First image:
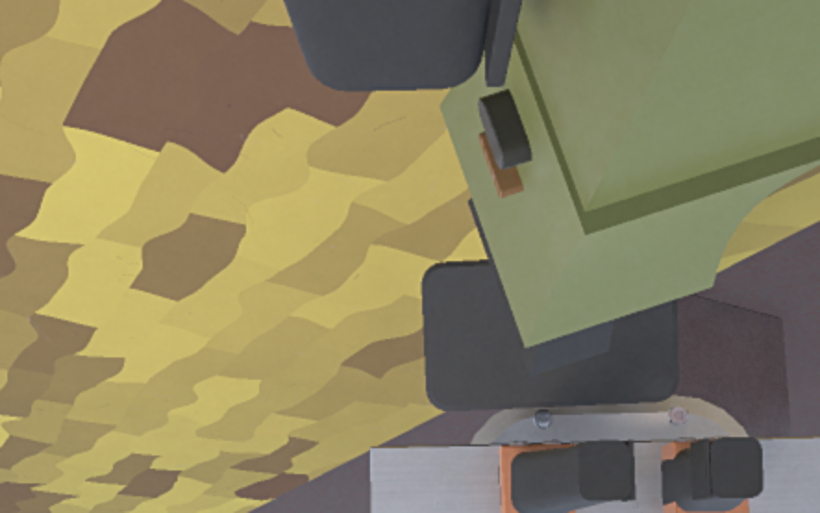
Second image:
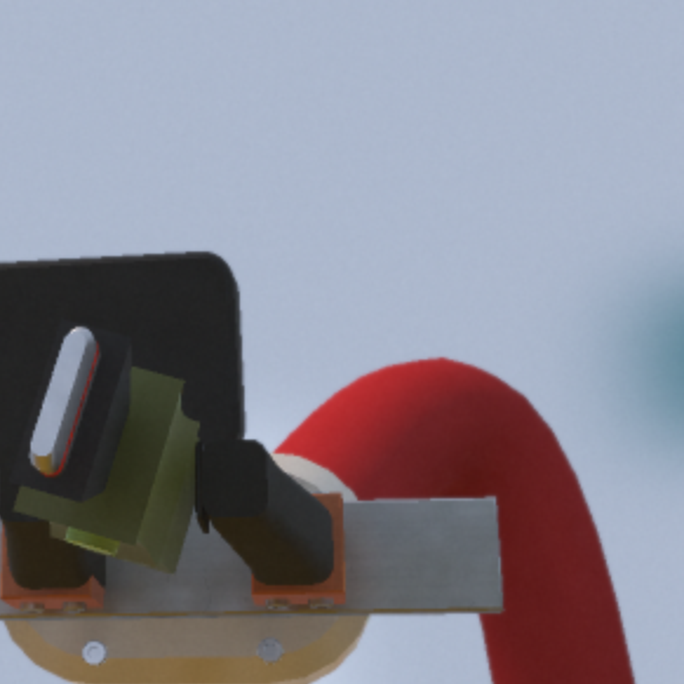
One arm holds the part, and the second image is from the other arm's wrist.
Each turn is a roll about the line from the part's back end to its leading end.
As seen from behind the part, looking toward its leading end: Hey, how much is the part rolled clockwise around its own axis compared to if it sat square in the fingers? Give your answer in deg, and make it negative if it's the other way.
-17
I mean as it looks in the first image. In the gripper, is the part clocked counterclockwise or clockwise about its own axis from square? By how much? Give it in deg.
counterclockwise, 17°
